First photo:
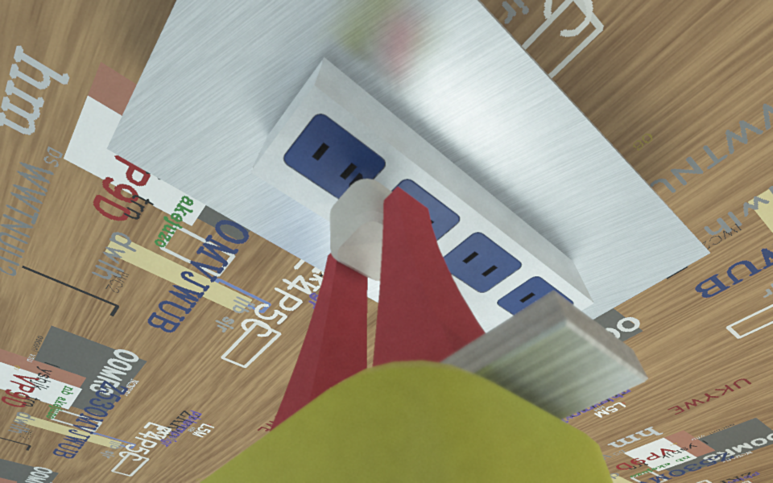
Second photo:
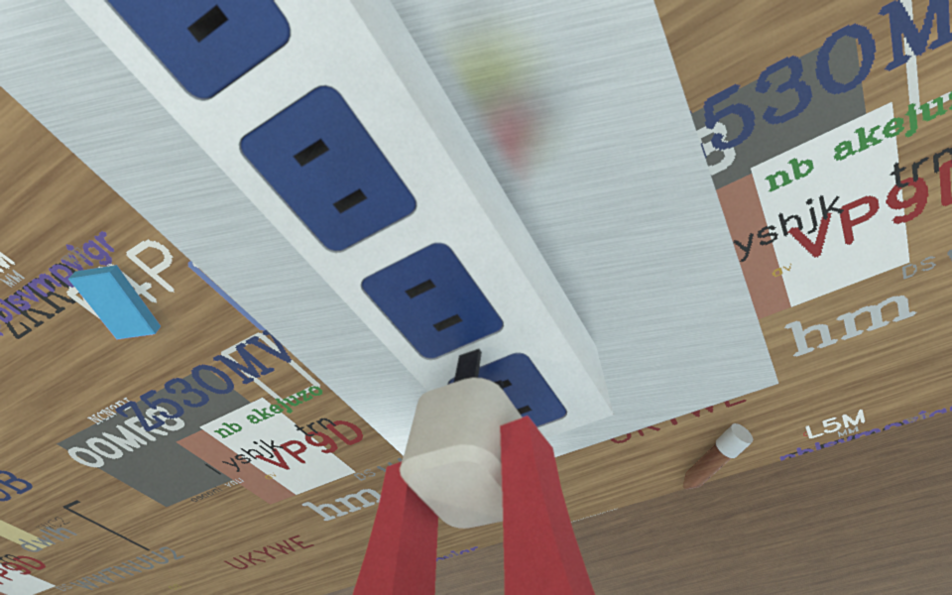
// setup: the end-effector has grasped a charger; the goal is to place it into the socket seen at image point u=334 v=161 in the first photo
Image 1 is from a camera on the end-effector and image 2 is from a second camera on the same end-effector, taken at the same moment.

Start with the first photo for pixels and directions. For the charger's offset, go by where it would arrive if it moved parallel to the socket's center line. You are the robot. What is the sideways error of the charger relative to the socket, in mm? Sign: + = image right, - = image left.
+14 mm
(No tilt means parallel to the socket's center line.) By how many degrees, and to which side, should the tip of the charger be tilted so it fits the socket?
6° to the right
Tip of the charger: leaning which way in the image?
Left
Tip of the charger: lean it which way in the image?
Right
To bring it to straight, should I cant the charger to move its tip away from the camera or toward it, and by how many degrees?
Tip toward the camera, 2°
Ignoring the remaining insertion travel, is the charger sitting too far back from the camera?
Yes.
